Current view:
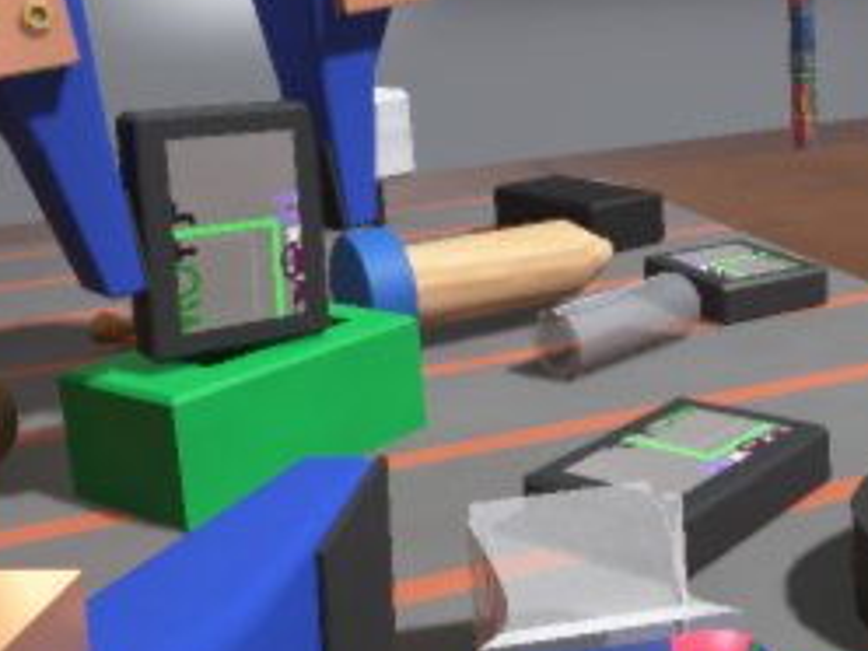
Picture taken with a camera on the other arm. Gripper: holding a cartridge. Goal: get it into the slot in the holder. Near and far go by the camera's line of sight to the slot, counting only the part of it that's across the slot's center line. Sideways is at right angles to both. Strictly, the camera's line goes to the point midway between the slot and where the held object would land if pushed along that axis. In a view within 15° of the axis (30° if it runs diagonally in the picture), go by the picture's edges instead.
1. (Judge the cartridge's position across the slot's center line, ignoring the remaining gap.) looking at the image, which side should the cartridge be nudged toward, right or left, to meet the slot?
right
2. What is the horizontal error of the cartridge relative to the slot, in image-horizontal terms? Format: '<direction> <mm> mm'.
left 5.4 mm
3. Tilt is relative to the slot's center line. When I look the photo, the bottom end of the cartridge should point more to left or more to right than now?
right
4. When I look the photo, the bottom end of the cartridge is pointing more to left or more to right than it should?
left
